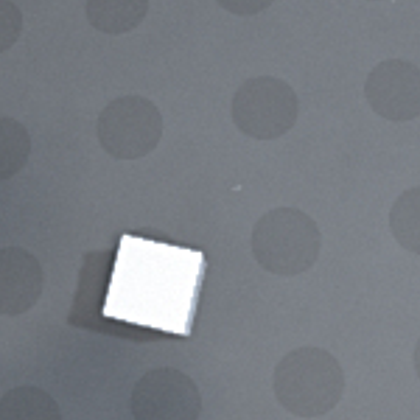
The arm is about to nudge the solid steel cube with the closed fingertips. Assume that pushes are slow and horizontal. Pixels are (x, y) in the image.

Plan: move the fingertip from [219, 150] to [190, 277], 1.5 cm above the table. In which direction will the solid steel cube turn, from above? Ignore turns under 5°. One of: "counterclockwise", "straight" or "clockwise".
clockwise

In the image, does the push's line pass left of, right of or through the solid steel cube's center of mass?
Right of it

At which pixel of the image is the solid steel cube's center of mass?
[157, 288]

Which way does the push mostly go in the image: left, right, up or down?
down
